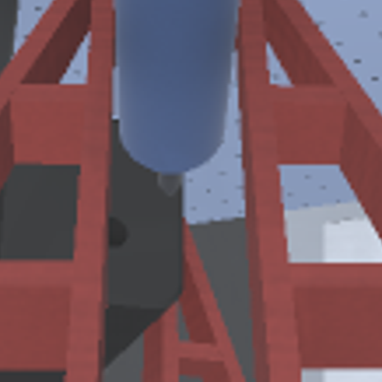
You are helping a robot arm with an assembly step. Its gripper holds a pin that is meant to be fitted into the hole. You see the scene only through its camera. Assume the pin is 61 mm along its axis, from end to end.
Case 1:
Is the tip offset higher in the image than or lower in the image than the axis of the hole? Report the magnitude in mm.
0 mm
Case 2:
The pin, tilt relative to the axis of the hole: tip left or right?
right
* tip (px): (169, 194)
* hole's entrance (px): (112, 232)
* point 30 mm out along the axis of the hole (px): (194, 136)
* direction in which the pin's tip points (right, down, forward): [-0.02, 0.57, 0.82]
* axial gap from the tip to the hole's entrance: 14 mm
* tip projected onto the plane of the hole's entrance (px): (132, 236)
